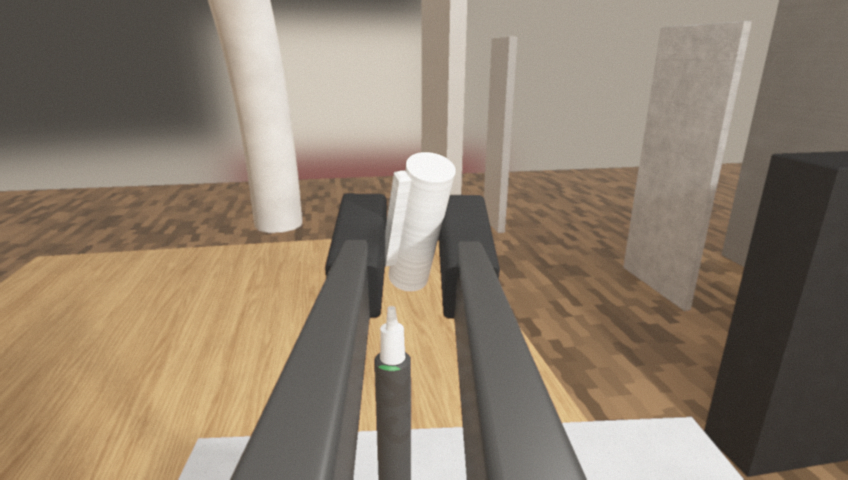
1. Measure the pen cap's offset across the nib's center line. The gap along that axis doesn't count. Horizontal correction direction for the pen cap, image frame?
left
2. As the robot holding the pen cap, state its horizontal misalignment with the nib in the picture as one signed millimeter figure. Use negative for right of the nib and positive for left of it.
-4.1 mm
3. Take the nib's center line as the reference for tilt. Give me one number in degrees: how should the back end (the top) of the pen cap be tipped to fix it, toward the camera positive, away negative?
-23°
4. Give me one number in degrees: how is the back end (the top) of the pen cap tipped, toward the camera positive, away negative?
+23°
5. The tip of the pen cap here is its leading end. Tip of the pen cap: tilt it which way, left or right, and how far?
8° to the right
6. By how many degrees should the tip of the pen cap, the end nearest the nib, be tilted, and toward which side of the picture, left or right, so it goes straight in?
8° to the right
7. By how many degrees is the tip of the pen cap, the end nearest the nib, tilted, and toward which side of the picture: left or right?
8° to the left
